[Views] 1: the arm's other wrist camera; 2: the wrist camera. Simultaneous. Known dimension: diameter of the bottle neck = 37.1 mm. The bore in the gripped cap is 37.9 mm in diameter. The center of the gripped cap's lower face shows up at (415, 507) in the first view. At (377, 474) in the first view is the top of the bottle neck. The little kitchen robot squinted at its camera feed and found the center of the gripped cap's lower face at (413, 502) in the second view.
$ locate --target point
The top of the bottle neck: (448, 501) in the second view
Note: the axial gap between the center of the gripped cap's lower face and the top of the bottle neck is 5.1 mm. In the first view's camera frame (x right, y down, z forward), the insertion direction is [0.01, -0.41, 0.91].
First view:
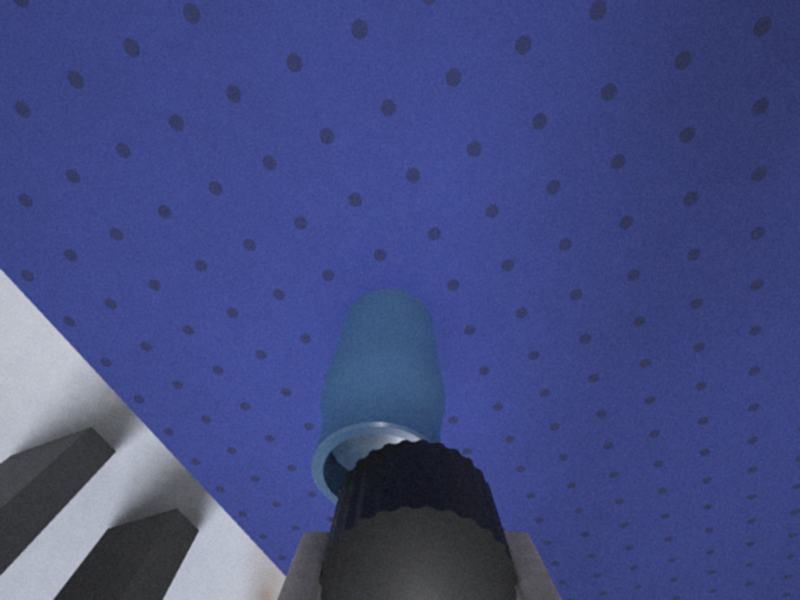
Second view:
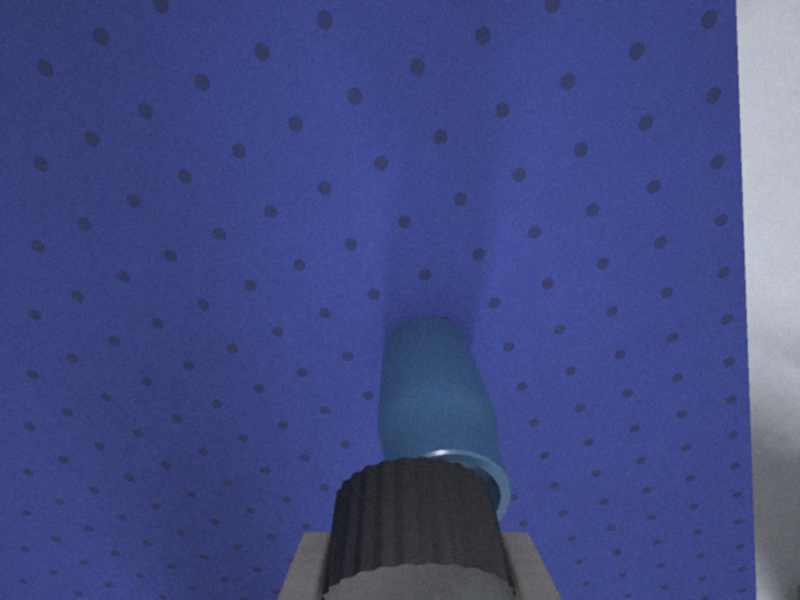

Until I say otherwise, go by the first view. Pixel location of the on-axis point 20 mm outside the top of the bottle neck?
(371, 553)
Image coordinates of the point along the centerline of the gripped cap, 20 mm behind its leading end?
(417, 583)
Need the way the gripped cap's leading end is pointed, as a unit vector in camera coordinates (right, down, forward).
[0.02, -0.23, 0.97]
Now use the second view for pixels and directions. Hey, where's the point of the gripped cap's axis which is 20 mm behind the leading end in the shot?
(418, 597)
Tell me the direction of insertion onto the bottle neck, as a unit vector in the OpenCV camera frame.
[-0.01, -0.37, 0.93]
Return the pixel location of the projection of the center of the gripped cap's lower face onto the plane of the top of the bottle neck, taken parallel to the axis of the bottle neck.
(412, 486)
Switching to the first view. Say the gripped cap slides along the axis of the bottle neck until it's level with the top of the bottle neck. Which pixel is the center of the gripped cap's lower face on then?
(414, 490)
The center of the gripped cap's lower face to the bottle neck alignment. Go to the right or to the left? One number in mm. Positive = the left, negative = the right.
10.4
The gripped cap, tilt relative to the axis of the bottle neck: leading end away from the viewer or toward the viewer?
away
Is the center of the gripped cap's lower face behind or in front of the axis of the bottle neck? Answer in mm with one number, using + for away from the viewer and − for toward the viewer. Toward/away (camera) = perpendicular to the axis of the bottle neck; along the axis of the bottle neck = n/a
5.8
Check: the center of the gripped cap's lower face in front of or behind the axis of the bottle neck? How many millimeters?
behind, 5.8 mm
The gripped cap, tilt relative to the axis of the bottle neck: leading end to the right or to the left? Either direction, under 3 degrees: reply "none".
none
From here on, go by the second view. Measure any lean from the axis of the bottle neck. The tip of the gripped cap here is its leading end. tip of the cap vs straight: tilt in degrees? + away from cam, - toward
-11°
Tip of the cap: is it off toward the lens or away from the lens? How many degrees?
Toward the lens, 11°
